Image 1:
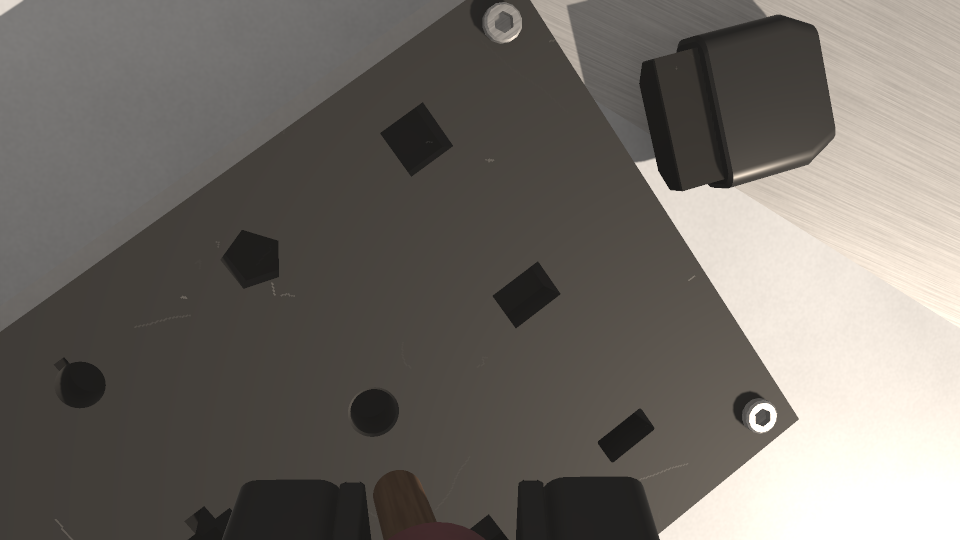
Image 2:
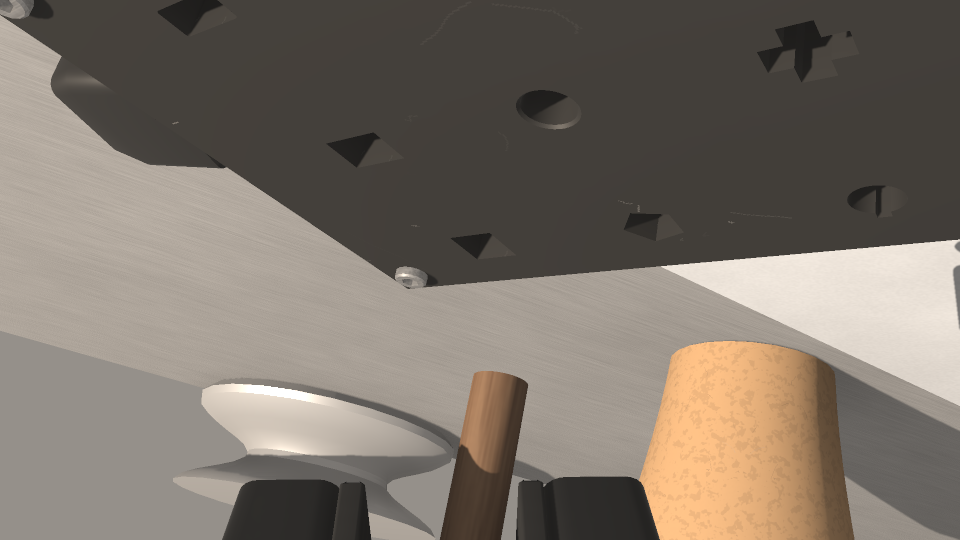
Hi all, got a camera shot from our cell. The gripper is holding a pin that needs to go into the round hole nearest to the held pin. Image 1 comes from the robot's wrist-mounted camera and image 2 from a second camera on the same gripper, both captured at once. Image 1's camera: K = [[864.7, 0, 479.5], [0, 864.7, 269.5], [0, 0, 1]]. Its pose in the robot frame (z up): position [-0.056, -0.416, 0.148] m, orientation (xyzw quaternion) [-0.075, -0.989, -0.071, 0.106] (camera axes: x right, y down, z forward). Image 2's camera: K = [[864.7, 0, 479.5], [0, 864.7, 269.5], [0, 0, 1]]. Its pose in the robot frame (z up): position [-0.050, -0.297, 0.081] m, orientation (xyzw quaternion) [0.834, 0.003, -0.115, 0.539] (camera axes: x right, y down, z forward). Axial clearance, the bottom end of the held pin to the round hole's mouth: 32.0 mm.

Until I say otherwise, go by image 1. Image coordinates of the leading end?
(398, 493)
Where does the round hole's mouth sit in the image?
(373, 412)
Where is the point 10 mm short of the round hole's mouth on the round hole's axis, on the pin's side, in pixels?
(381, 433)
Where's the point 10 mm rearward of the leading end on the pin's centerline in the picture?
(410, 531)
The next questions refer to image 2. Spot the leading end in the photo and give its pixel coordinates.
(500, 380)
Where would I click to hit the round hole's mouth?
(548, 110)
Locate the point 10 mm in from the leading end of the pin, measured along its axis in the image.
(481, 481)
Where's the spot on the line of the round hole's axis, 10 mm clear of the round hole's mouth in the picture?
(533, 186)
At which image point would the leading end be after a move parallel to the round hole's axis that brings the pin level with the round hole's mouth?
(553, 111)
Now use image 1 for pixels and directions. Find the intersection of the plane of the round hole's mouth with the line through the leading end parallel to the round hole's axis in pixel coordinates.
(369, 411)
